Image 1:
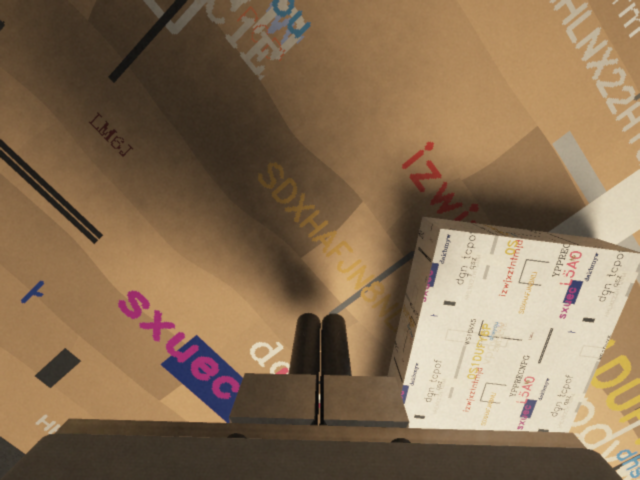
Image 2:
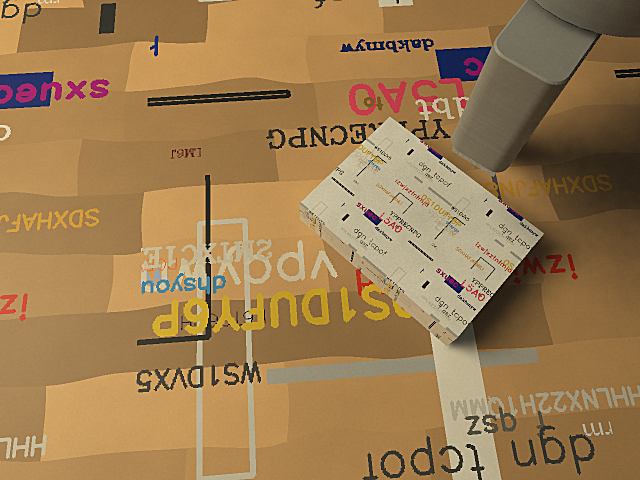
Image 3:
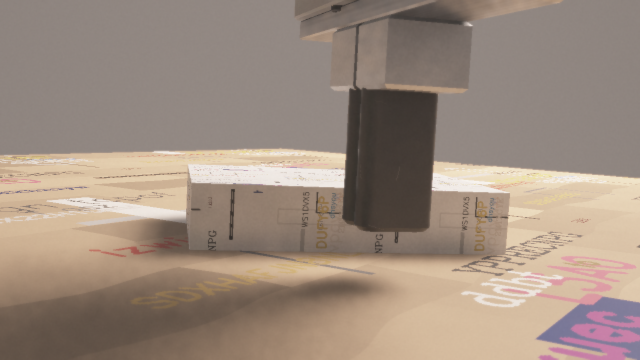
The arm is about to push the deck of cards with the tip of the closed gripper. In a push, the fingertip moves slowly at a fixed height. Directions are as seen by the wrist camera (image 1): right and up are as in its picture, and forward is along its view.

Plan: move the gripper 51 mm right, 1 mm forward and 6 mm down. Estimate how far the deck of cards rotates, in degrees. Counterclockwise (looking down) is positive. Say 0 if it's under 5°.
0

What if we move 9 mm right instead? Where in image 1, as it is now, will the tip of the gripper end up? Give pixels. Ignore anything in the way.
(344, 334)

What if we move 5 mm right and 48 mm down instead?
(332, 457)

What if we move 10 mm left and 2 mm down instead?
(294, 340)
